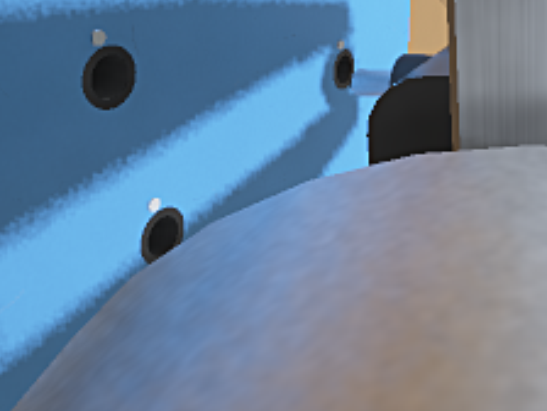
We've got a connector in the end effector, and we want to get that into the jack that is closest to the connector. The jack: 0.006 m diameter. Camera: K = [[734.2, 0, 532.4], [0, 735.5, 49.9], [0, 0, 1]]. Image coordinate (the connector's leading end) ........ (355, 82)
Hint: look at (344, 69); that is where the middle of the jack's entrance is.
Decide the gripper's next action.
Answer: Tilt the connector's back end 4° down in the image and 2° away from the camera, pivoting on its tip. Move the connector 2 mm up in the image and 3 mm away from the camera. Then guide it straight in.
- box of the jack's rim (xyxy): [336, 55, 351, 83]
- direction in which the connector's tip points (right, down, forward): [-0.95, -0.02, 0.30]
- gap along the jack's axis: 5 mm
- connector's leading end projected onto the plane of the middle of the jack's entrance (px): (335, 79)
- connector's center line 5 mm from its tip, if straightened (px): (377, 84)
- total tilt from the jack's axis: 5°
